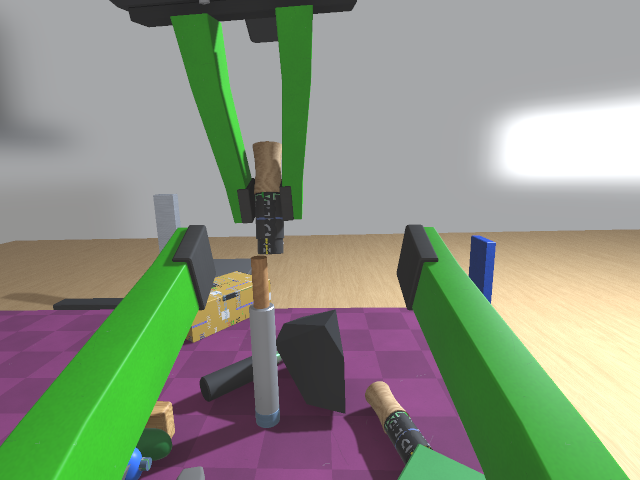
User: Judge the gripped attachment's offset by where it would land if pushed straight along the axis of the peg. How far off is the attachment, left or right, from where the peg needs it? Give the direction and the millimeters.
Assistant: 7.6 mm right

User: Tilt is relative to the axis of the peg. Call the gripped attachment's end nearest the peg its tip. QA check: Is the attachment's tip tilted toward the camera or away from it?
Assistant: The tip is tilted 12° toward the camera.

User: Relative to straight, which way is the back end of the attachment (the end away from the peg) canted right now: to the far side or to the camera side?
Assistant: Far side

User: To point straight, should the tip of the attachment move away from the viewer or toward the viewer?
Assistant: away
